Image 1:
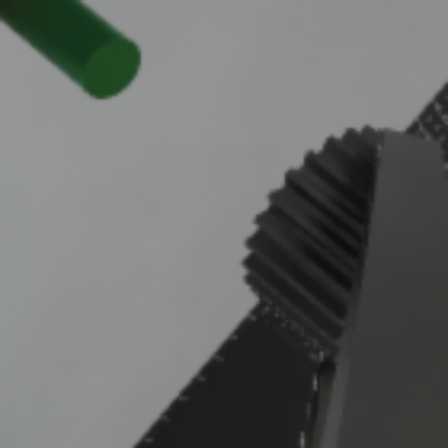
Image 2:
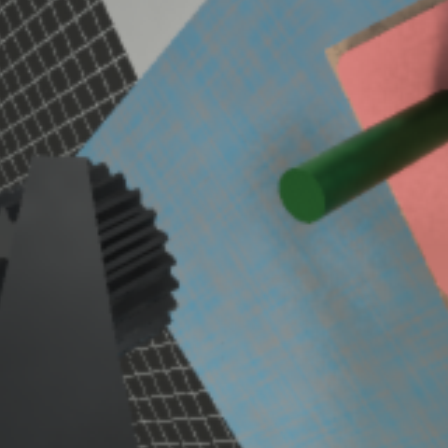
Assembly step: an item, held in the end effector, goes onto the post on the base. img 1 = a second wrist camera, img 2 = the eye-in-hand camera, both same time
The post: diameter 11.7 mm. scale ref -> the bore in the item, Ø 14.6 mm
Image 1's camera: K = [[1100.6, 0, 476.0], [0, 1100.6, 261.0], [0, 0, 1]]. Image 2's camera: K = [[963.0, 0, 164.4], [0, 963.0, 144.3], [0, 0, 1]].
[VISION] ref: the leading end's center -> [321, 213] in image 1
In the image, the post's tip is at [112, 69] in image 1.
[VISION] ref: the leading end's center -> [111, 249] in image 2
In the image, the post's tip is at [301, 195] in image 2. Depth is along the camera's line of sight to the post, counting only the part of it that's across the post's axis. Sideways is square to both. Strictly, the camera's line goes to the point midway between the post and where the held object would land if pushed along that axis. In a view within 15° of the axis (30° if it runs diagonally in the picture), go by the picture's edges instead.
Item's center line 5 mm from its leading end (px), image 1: [343, 231]
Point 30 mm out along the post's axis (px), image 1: [230, 165]
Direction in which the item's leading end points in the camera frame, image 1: [-0.74, -0.57, 0.35]
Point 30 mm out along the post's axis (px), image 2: [196, 254]
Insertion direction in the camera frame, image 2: [0.71, -0.32, 0.63]
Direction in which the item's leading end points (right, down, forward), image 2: [0.71, -0.32, 0.63]
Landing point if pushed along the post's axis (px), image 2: [274, 166]
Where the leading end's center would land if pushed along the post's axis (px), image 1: [148, 73]
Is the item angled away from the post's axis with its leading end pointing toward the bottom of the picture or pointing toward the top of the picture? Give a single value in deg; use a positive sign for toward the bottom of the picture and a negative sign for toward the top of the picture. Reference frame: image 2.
0
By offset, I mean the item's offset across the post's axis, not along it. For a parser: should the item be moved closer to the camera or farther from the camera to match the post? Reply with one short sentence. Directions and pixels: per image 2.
It should be moved closer to the camera.
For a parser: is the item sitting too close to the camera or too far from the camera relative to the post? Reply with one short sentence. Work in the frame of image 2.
It is too far from the camera.
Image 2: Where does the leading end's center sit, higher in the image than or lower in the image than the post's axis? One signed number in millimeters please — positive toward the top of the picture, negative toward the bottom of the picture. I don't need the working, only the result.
7.8
